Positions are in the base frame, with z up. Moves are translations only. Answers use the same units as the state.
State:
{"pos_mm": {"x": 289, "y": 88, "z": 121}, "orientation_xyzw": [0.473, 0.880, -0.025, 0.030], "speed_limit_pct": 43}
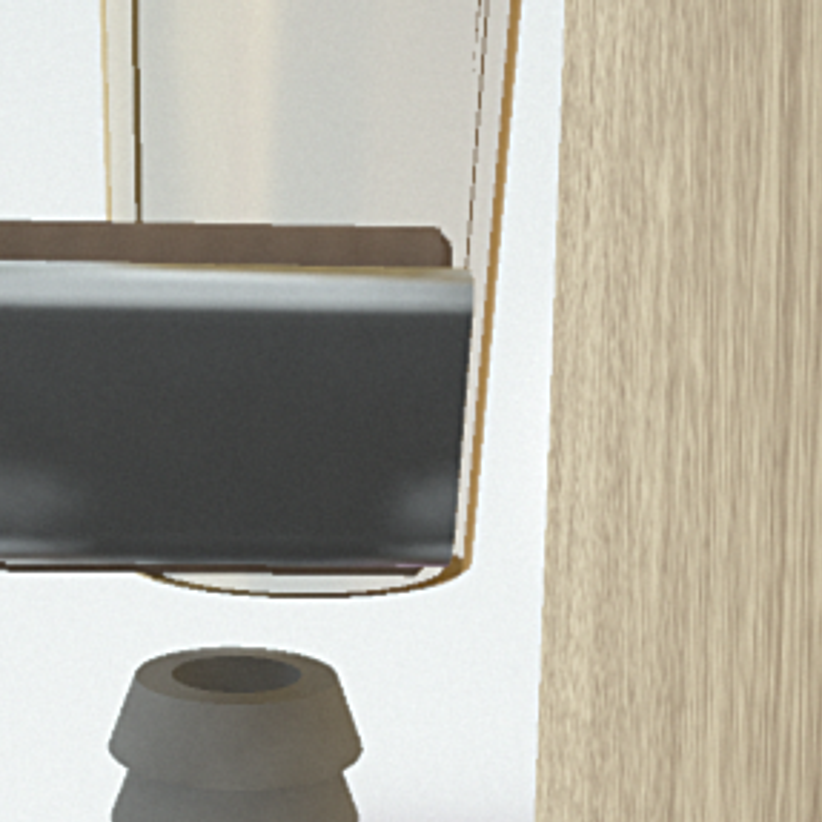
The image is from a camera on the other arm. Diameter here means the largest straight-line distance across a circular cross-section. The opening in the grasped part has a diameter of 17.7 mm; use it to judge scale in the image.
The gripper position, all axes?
{"x": 289, "y": 88, "z": 121}

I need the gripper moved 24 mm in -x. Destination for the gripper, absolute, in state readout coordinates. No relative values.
{"x": 265, "y": 88, "z": 121}

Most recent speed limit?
43%
